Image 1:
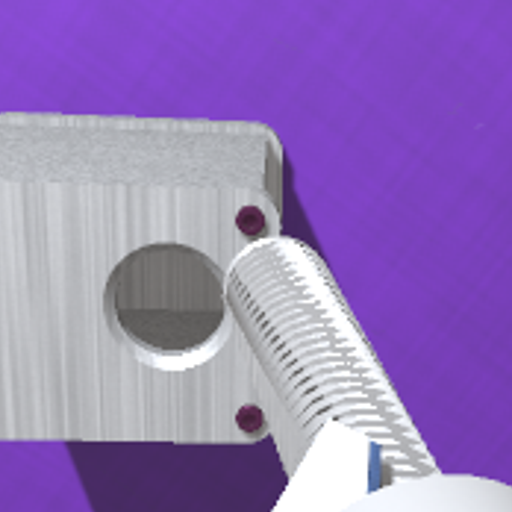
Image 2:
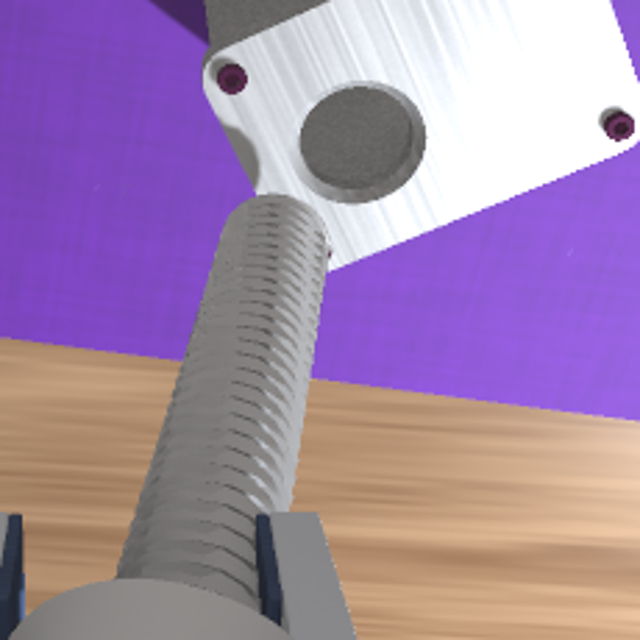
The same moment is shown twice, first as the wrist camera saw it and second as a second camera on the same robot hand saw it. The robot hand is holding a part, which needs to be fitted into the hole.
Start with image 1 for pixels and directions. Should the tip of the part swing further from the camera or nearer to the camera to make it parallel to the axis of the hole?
further
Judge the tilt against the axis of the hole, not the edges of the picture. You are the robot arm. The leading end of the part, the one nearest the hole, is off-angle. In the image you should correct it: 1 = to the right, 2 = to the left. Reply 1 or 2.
1
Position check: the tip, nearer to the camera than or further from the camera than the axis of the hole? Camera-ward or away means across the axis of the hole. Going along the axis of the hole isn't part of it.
nearer
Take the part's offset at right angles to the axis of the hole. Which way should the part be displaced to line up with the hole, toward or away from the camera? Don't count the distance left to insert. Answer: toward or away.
away
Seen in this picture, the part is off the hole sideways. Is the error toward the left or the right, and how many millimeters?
Toward the right, 19 mm
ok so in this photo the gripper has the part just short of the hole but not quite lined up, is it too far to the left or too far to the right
too far to the right
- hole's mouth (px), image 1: (169, 307)
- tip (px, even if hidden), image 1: (275, 285)
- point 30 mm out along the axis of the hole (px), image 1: (155, 355)
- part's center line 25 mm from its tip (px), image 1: (299, 338)
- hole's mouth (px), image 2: (357, 143)
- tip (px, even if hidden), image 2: (276, 239)
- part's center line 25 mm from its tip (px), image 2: (259, 311)
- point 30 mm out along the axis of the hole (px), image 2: (385, 223)
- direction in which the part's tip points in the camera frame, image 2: [0.20, -0.44, 0.87]
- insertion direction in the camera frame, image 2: [0.00, -0.46, 0.89]
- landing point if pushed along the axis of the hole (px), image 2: (272, 217)
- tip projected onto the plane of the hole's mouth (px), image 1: (275, 273)
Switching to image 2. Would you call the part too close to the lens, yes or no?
No
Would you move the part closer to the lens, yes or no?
Yes
